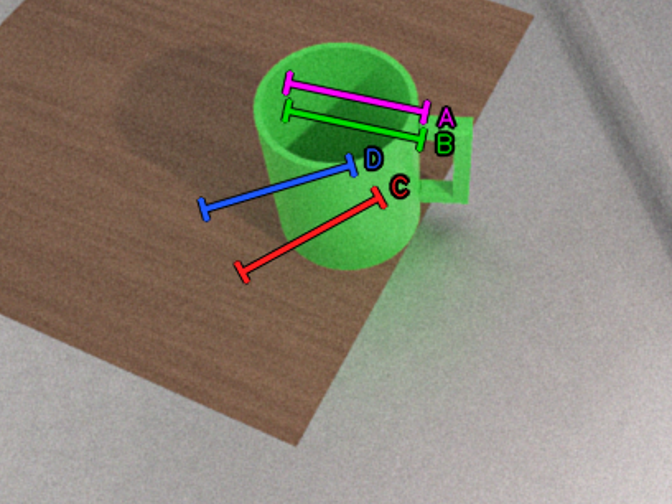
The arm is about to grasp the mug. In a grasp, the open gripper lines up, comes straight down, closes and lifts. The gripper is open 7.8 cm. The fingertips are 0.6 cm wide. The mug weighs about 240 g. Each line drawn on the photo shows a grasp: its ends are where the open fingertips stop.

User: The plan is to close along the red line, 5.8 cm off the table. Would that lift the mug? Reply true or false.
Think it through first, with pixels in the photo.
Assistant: Open fingertips: (242, 272) and (379, 197)
Way in: a finger hits the mug at (377, 155).
Answer: false
